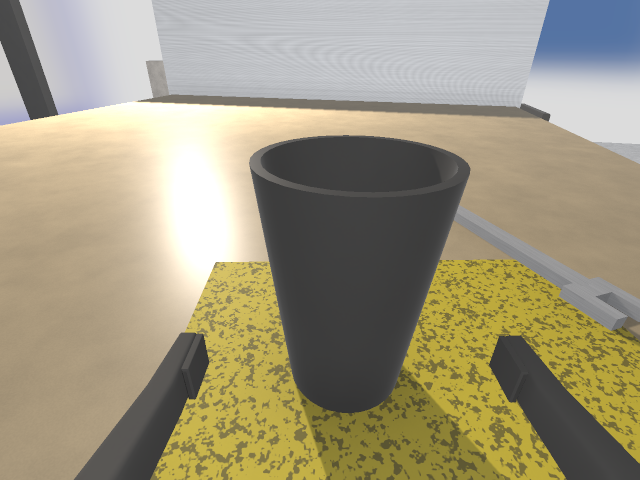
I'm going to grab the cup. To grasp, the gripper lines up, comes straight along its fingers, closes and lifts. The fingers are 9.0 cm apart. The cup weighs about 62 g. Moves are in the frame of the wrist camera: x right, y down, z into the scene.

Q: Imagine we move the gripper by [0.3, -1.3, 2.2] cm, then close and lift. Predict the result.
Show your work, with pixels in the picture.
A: Open fingertips: [233, 295] and [470, 297]
Their height above the table: 4.8 cm
Way in: clear.
The fingers overlap it by 2.1 cm from their tips.
Width at the pads: 5.6 cm
Once gripped, the pads press on it about 20° from head-on.
Weight: about 62 g
Center of mass: [349, 282]
The pads can hold that.
Answer: It's held firmly, and lifts cleanly.
